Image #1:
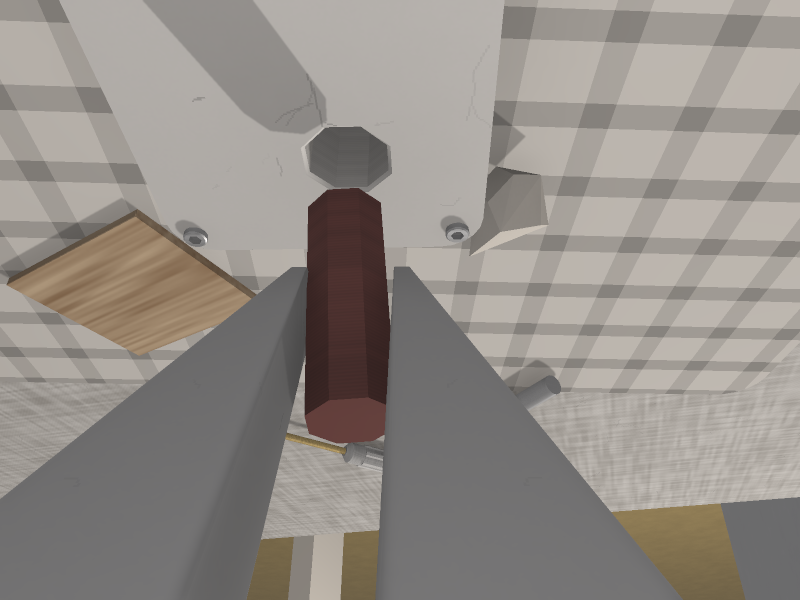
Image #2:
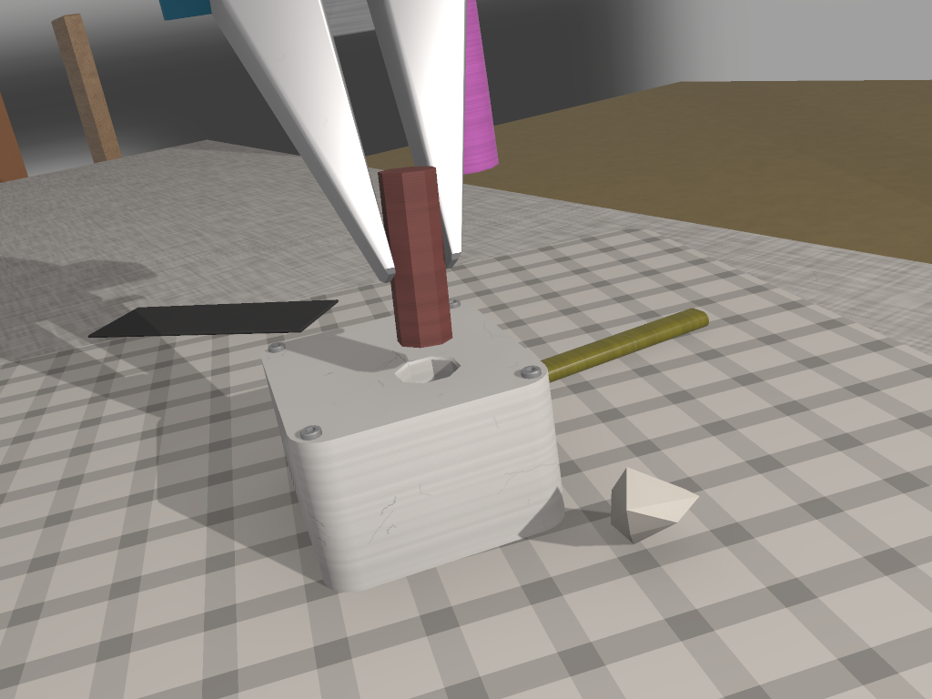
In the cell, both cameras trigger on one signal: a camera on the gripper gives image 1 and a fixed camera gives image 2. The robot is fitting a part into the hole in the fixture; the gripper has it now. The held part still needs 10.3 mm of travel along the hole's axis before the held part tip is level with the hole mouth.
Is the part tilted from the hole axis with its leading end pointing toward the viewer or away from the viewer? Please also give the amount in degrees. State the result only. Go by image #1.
Away, 4°
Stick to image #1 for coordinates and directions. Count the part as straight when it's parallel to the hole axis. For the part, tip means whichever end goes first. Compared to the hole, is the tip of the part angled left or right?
Left.
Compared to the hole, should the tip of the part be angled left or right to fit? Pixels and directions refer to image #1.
Right.
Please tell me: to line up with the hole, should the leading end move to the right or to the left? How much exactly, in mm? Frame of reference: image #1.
0 mm
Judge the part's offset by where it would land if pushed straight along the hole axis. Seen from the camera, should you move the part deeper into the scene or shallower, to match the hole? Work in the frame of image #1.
Shallower
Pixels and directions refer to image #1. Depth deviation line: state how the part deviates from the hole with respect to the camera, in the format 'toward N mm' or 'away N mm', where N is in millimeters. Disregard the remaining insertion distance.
away 4 mm
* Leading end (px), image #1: (345, 215)
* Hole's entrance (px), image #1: (347, 161)
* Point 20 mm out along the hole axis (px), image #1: (341, 239)
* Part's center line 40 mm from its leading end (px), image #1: (351, 395)
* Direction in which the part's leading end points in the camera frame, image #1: [-0.08, -0.79, 0.61]
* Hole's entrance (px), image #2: (427, 369)
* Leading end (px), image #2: (425, 339)
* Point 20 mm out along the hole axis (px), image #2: (415, 301)
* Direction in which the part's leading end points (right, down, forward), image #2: [0.09, 0.95, 0.30]
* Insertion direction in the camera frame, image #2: [0.14, 0.92, 0.37]
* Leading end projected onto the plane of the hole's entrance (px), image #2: (431, 374)
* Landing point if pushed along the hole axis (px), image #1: (348, 177)
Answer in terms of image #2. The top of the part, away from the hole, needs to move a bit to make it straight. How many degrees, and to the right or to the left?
4° to the left
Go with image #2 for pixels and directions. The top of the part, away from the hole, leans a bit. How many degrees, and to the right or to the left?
4° to the right
